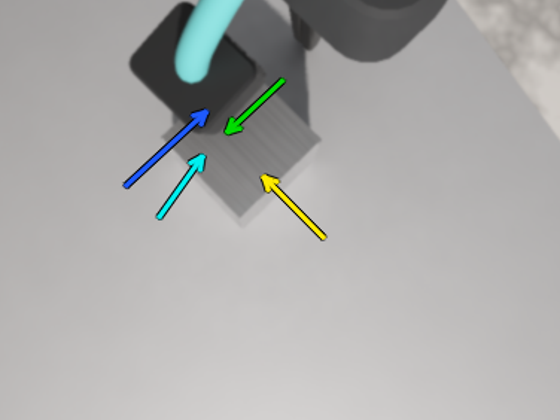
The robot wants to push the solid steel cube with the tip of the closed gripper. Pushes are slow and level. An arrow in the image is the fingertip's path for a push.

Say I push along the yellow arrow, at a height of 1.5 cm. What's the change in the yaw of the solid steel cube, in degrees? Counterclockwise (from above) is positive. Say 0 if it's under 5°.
0
